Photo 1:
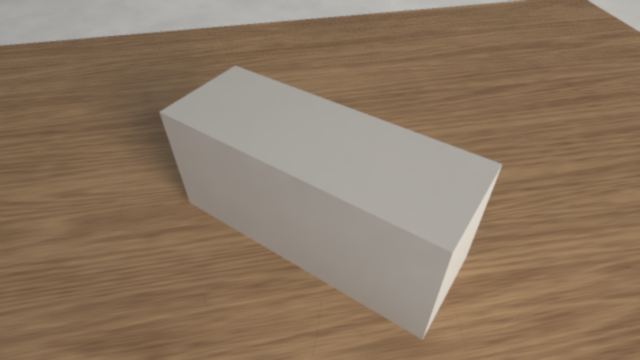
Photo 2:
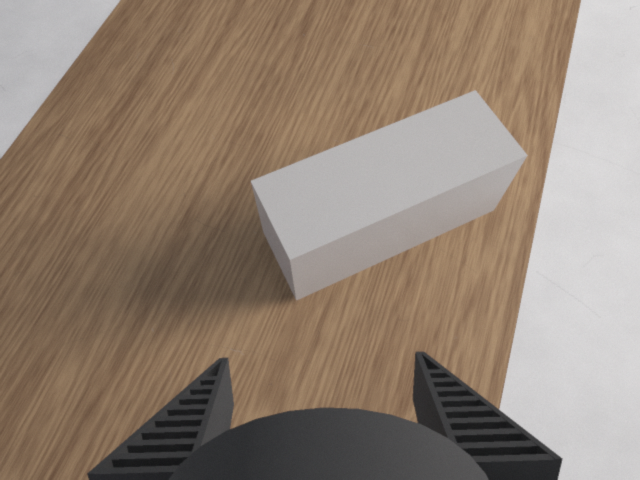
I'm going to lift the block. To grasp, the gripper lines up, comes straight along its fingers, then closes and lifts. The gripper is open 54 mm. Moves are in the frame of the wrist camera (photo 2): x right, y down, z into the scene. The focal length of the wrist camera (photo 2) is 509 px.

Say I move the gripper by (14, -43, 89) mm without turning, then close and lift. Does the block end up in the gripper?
No

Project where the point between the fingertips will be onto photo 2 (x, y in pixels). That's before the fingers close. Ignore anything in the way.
(351, 235)
